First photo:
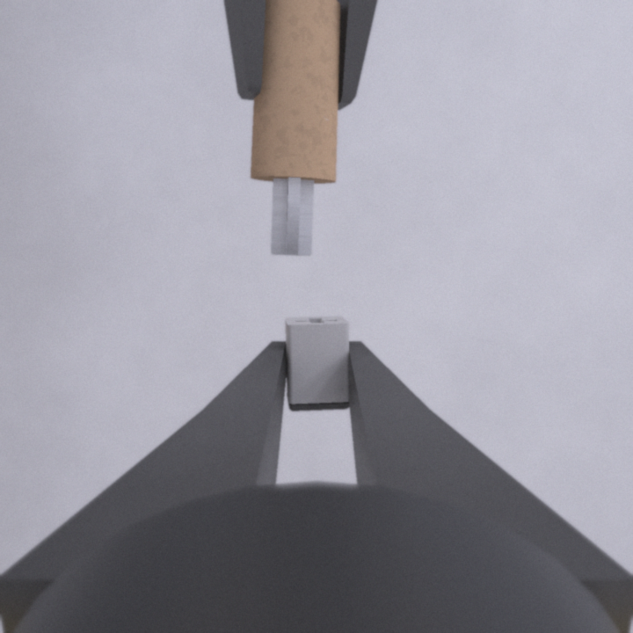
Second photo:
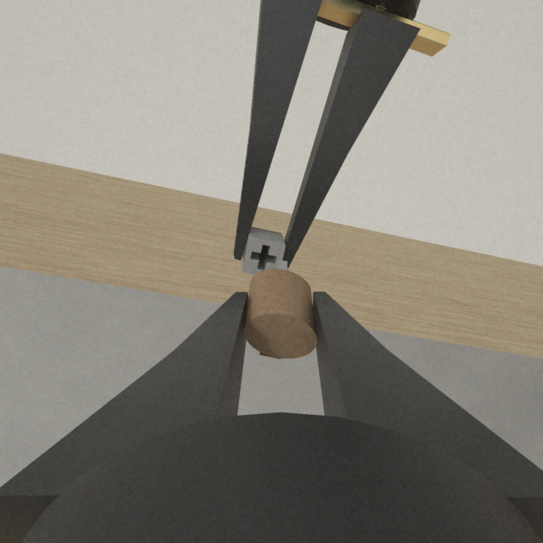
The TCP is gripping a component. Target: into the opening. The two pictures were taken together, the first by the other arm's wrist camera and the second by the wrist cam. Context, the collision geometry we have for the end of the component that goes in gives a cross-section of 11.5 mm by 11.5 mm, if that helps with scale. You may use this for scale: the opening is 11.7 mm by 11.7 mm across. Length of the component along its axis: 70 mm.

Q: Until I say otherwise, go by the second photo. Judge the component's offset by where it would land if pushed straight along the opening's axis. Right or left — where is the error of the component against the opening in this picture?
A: Right
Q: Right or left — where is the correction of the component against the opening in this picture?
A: Left
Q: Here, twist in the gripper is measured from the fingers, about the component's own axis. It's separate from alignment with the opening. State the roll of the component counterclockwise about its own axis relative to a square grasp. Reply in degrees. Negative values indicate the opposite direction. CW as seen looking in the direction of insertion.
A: -13
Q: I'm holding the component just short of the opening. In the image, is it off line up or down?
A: down
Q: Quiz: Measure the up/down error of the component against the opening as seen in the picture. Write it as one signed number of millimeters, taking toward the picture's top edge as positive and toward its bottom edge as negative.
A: -2.0 mm
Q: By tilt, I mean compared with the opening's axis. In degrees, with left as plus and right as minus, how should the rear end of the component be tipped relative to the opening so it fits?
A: -3°
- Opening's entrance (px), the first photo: x=315, y=320
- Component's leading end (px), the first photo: x=290, y=255
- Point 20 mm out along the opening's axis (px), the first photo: x=314, y=251
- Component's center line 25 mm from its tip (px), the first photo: x=293, y=166
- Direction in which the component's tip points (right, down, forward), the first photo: [-0.04, 1.00, 0.09]
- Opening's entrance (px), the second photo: x=263, y=257
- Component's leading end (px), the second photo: x=280, y=272
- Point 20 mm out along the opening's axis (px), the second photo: x=265, y=269
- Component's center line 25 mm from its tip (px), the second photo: x=280, y=291
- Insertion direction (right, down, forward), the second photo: [-0.04, -0.26, 0.96]
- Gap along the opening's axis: 18.9 mm
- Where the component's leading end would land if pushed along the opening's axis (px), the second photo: x=278, y=262
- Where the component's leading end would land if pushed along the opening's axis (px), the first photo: x=292, y=320
